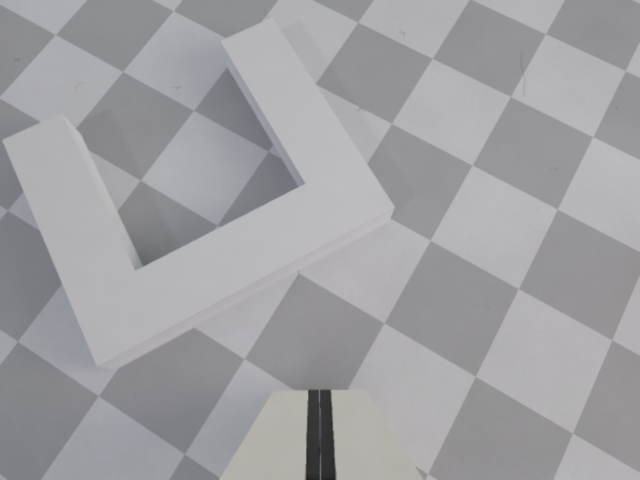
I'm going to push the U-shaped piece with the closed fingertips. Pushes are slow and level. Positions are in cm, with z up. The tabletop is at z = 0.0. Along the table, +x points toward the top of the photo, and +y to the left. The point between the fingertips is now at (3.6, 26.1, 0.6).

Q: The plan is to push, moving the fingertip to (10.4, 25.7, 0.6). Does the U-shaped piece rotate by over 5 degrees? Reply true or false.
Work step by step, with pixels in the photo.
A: The push goes from (319, 421) to (334, 139).
In the photo, it goes mostly up.
The center of mass is at (209, 201).
The push's line passes right of the center of mass.
Pushing up, right of the center of mass, turns it counterclockwise.
Answer: true

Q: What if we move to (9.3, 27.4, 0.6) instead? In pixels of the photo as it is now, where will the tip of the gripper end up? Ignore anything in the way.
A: (268, 180)
